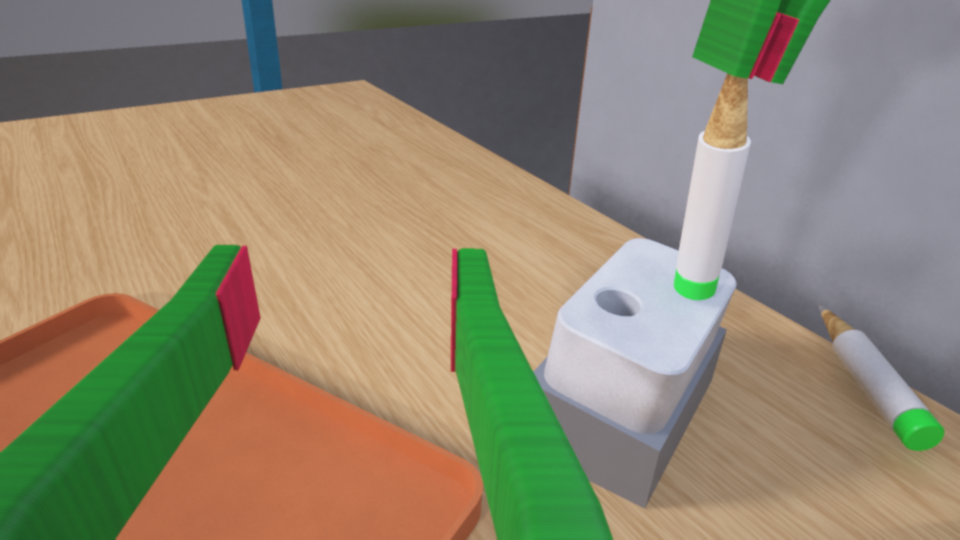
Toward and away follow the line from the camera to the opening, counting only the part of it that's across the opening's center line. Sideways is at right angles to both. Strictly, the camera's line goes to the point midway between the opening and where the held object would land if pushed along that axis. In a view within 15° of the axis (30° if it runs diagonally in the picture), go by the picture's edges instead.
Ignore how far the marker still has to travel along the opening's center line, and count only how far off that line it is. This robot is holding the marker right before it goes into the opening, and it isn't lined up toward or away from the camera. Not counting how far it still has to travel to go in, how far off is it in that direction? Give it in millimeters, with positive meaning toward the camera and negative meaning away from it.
-21.1 mm

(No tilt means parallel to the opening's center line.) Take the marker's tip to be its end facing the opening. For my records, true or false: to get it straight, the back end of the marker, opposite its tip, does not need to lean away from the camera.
False

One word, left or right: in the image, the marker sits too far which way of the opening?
right

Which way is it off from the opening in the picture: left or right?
Right

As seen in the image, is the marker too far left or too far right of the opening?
Too far right

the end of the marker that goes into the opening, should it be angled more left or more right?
left
